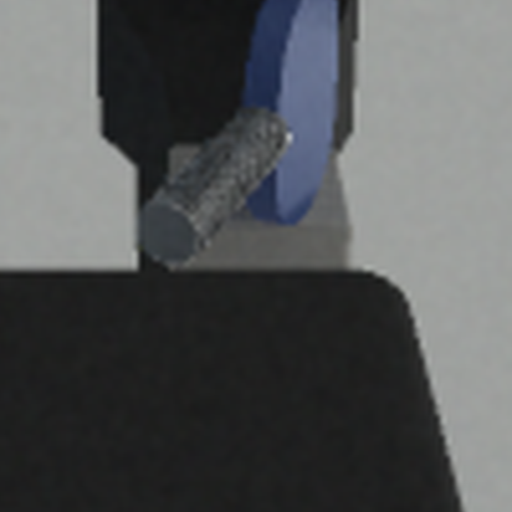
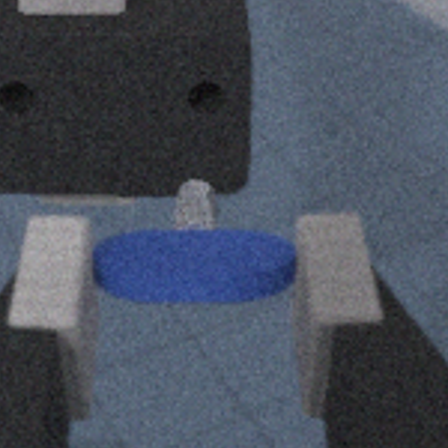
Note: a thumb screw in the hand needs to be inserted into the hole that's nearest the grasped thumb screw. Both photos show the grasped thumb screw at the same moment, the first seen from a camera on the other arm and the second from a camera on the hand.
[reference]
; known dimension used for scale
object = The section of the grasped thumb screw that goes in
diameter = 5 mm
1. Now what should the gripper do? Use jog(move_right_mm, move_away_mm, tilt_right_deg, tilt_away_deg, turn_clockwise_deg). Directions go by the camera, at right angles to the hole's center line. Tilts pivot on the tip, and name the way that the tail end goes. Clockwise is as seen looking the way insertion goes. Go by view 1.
jog(3.1, -1.6, -24, -2, 0)
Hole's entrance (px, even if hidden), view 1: (221, 363)
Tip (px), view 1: (166, 234)
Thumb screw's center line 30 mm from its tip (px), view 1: (311, 79)
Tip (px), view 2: (196, 197)
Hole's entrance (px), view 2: (207, 98)
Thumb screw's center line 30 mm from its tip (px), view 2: (193, 282)
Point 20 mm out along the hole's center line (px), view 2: (210, 187)
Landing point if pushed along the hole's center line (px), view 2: (194, 115)
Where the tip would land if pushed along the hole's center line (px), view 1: (168, 389)
